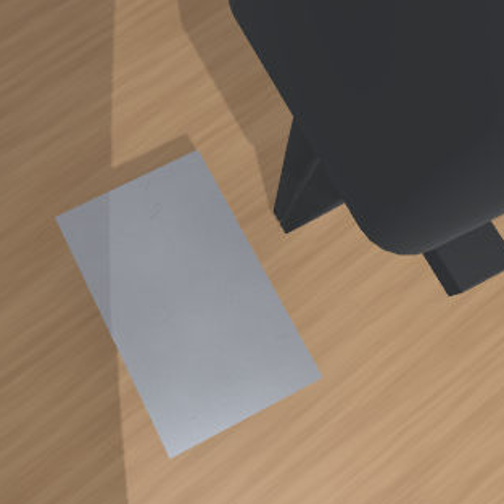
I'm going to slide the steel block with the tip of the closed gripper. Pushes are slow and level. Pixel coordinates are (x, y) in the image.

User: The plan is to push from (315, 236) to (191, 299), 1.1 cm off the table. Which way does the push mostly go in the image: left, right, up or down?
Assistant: left

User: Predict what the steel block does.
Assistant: It slides along with almost no turn.
